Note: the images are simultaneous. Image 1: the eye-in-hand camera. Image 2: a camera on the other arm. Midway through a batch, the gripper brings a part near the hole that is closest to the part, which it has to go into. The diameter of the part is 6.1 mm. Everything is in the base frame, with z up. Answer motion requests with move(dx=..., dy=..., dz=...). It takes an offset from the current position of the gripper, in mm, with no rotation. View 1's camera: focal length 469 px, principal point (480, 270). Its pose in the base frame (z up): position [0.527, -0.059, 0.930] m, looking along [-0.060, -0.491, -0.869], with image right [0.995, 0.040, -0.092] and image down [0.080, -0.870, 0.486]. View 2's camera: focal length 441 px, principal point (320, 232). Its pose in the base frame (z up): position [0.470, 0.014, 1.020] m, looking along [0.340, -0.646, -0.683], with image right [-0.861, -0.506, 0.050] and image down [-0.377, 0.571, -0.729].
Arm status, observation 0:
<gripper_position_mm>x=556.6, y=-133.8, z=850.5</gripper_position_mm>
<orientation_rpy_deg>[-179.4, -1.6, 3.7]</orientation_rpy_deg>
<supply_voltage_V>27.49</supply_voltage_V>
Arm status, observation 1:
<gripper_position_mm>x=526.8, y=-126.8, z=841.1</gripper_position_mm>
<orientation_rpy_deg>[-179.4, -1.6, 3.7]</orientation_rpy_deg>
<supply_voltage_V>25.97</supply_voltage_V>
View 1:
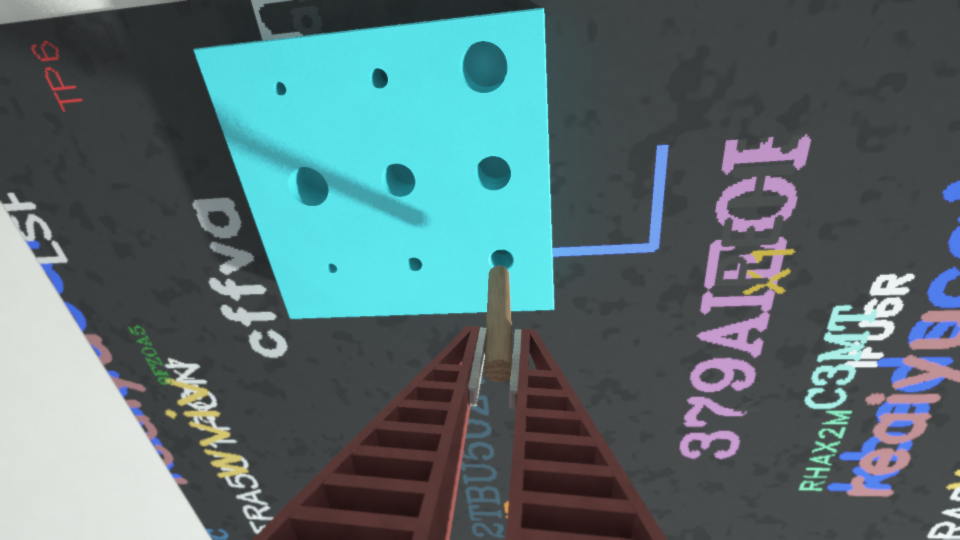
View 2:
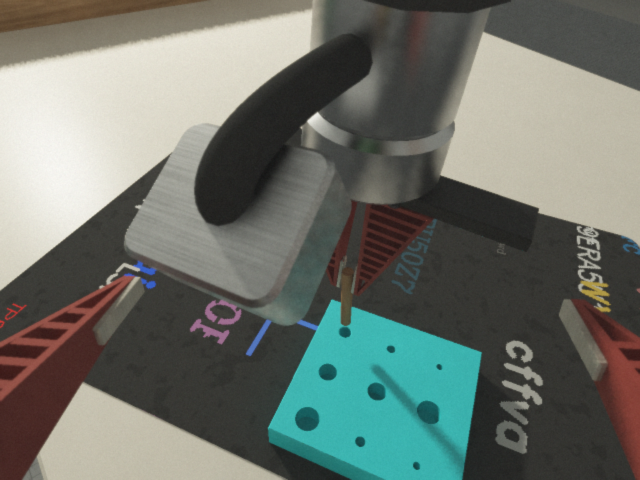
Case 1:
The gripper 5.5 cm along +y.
move(dx=0.0, dy=55.0, dz=0.0)
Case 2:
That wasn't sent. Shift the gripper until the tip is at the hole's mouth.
move(dx=0.1, dy=-2.3, dz=-13.6)
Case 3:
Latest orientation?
[-179.4, -1.6, 3.7]
